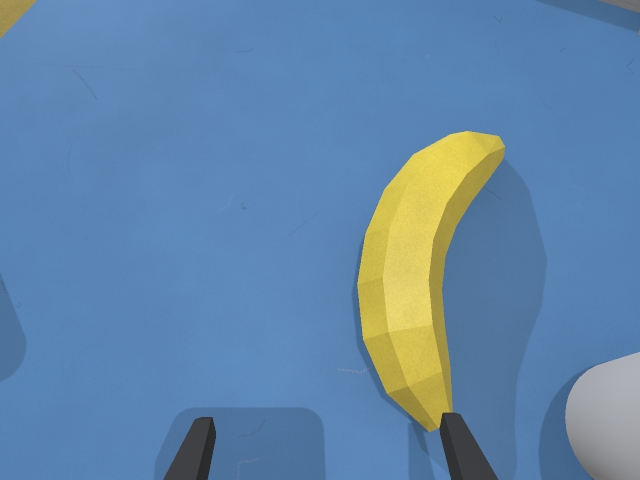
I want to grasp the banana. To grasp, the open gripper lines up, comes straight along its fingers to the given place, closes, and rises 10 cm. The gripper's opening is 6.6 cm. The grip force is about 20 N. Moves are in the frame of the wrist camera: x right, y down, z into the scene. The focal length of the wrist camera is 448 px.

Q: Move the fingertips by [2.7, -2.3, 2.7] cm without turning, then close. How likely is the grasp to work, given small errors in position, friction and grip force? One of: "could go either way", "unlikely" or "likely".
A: could go either way

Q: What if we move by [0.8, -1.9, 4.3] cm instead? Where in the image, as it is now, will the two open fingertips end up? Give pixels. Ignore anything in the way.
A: [261, 329] and [432, 326]

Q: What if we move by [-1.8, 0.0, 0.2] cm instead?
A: [154, 422] and [377, 417]

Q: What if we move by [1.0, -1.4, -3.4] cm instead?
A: [224, 423] and [530, 417]

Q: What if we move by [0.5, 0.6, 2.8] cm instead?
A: [247, 409] and [434, 405]

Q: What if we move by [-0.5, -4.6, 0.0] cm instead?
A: [197, 266] and [423, 261]

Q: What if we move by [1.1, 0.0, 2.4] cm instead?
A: [262, 396] and [453, 392]
